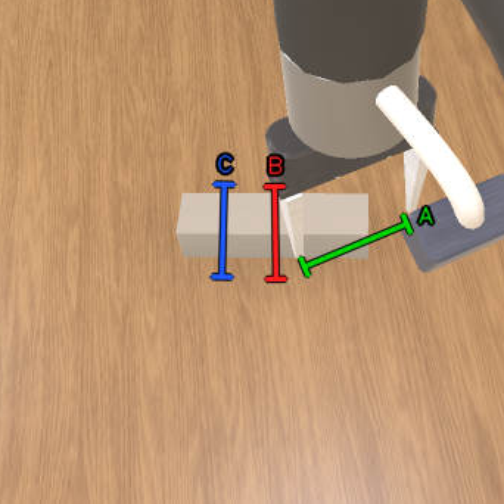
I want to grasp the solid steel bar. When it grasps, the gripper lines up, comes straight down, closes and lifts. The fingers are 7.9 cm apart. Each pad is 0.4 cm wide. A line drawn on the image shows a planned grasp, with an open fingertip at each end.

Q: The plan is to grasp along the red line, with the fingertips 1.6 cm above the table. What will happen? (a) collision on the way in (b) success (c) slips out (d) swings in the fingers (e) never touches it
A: b
